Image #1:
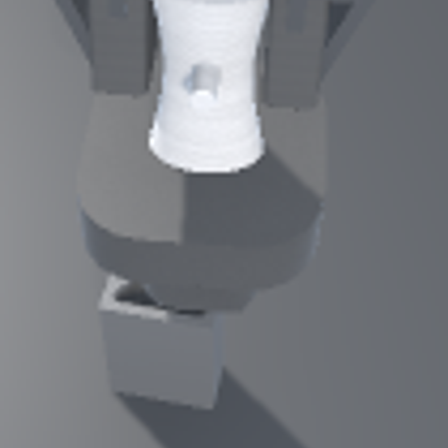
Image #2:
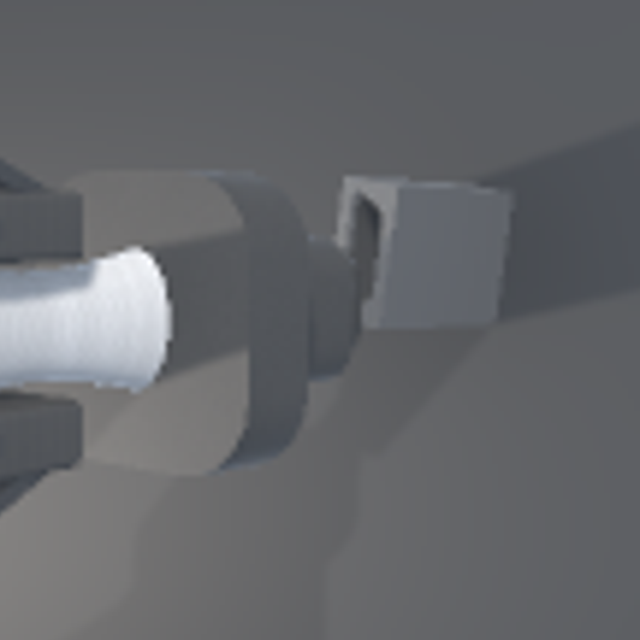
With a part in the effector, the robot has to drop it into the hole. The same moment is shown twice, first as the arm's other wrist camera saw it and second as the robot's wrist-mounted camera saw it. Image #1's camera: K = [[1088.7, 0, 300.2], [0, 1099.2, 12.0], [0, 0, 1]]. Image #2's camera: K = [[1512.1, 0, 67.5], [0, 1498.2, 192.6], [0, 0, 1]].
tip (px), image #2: x=348, y=304
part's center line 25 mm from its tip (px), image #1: x=204, y=210
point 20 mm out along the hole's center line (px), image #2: x=265, y=251
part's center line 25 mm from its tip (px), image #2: x=226, y=312

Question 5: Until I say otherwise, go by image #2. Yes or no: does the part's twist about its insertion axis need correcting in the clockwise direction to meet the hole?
Yes
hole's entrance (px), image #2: x=361, y=252

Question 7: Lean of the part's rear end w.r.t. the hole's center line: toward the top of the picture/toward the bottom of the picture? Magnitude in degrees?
1° down
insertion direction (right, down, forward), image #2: [0.72, 0.03, 0.69]

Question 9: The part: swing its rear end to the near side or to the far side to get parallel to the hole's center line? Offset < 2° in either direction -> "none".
none
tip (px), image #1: x=202, y=299
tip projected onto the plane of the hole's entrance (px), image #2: x=353, y=303
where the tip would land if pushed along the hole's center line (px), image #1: x=202, y=303

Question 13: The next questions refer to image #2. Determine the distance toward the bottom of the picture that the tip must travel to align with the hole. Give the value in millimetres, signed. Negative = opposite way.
-7
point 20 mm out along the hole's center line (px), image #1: x=157, y=226
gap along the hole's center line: 1 mm
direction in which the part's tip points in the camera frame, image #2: [0.72, 0.01, 0.69]
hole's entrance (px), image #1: x=162, y=295

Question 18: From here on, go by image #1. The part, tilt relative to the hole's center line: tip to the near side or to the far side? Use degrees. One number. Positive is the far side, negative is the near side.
0
